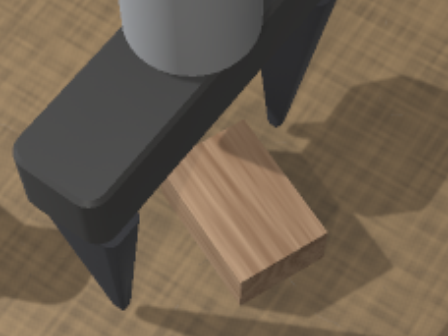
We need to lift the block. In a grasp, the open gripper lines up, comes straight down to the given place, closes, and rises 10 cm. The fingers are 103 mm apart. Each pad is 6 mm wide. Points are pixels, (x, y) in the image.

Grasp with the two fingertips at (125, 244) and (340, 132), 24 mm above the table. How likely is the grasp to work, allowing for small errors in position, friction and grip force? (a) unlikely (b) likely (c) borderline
c
